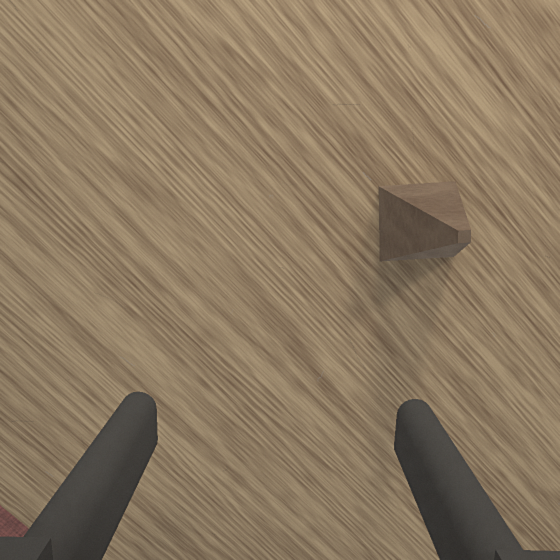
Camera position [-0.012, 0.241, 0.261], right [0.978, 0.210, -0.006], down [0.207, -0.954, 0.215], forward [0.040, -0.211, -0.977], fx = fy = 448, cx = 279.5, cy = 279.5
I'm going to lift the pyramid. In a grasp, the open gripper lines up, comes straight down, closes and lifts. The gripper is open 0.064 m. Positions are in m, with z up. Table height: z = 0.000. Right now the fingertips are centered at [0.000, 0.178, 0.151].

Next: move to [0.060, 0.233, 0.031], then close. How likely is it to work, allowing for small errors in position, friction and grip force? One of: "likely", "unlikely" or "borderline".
likely

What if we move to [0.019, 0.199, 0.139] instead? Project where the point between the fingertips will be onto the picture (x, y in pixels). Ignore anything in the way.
[356, 349]

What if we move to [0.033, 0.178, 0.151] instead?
[392, 447]

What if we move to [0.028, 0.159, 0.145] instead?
[355, 487]

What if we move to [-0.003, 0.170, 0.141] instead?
[259, 427]

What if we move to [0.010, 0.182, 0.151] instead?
[313, 418]

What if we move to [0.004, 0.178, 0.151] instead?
[289, 426]

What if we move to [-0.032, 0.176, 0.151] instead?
[160, 406]

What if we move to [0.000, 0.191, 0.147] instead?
[286, 376]
